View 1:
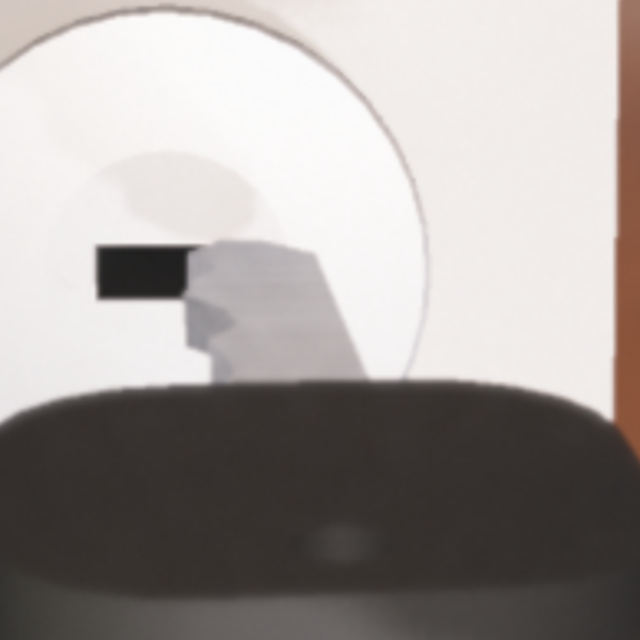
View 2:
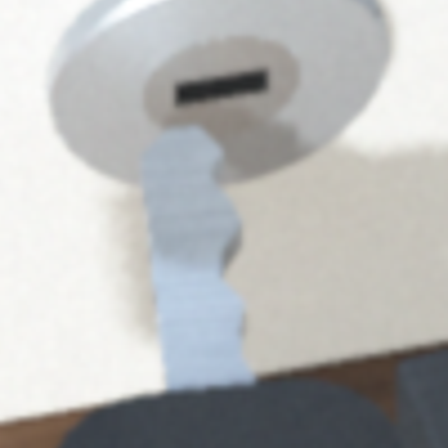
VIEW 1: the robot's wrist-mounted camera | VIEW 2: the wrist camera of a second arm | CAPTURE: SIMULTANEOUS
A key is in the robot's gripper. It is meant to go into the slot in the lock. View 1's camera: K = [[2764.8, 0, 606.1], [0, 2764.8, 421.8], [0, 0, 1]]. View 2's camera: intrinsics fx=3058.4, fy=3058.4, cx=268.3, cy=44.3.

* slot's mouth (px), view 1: (168, 272)
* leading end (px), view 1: (239, 264)
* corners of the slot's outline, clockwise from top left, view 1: (94, 243), (242, 243), (242, 301), (95, 301)
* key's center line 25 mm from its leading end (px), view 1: (281, 395)
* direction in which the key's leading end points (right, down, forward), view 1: [-0.20, -0.30, 0.93]
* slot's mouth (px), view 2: (221, 87)
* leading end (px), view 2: (184, 138)
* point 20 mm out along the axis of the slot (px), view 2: (271, 276)
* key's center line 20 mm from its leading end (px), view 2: (206, 315)
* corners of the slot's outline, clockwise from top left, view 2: (173, 83), (269, 67), (269, 90), (174, 106)
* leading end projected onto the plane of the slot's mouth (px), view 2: (174, 101)
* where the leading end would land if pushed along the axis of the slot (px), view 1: (241, 255)
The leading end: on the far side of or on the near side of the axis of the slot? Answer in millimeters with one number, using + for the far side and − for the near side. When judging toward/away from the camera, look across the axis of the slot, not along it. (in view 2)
0
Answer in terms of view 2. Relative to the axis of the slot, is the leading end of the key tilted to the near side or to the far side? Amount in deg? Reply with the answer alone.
8° to the far side
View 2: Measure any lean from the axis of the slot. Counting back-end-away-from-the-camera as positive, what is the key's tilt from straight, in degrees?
-8 degrees
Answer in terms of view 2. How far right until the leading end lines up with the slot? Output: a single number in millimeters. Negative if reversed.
4
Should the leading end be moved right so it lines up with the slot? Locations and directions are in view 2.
yes
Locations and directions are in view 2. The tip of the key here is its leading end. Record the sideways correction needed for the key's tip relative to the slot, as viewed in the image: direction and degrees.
Left, 5°
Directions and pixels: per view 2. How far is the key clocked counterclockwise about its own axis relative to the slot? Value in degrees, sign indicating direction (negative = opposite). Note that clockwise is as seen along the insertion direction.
0
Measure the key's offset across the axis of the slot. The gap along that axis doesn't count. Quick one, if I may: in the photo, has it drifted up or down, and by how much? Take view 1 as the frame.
Up, 1 mm
